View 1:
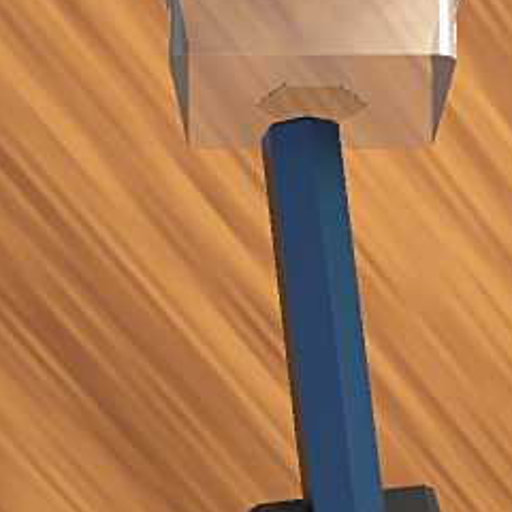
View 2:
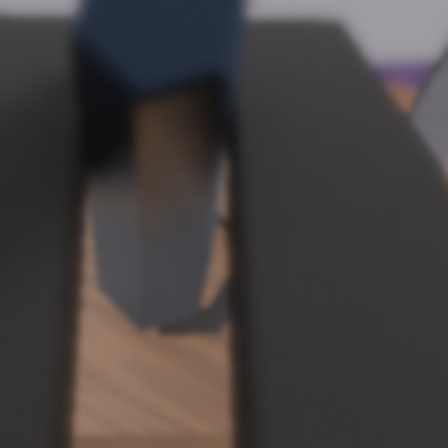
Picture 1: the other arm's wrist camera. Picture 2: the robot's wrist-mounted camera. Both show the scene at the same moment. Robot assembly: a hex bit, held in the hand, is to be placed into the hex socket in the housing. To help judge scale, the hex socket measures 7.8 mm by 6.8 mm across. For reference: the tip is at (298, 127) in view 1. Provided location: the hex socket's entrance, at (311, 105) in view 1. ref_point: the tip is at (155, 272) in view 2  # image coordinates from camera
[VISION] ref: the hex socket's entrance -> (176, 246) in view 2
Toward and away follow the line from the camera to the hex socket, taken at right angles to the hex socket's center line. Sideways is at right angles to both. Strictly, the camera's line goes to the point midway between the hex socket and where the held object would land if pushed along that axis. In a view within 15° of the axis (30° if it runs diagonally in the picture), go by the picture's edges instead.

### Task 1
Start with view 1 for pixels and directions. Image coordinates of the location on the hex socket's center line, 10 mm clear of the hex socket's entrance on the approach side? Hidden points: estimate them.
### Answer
(311, 219)
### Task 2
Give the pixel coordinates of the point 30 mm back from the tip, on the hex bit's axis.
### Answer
(339, 468)
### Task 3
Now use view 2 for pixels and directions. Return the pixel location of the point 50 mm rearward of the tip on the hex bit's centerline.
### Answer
(159, 72)
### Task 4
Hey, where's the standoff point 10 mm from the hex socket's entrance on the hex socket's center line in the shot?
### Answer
(157, 201)
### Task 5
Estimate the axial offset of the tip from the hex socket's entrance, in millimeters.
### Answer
1.2 mm
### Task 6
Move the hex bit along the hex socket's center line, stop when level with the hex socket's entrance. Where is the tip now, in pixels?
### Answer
(157, 277)
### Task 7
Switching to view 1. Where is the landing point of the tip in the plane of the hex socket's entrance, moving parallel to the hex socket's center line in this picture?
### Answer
(298, 113)
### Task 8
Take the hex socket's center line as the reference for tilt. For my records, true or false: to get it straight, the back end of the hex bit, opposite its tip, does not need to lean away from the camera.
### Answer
True
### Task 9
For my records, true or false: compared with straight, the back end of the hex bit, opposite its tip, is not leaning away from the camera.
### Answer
False
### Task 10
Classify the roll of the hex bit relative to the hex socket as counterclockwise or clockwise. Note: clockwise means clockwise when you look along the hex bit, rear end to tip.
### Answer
counterclockwise
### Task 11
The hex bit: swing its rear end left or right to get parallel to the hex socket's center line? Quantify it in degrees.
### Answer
left, 7°
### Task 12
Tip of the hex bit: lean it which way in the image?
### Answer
Right
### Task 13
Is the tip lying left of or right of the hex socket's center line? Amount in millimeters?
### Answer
left, 1.1 mm
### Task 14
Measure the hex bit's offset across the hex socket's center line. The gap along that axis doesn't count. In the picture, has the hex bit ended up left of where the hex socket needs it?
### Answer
Yes
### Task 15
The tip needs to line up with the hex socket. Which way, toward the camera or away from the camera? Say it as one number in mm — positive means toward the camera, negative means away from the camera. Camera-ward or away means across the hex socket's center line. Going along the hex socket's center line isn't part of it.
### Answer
1.8
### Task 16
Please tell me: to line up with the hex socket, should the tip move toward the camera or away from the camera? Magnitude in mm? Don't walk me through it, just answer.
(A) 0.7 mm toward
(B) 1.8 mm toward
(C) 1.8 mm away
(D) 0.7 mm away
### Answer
B
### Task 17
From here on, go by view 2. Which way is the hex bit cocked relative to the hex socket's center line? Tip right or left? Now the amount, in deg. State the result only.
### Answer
left, 4°
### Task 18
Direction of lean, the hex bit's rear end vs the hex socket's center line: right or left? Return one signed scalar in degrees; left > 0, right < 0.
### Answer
-4
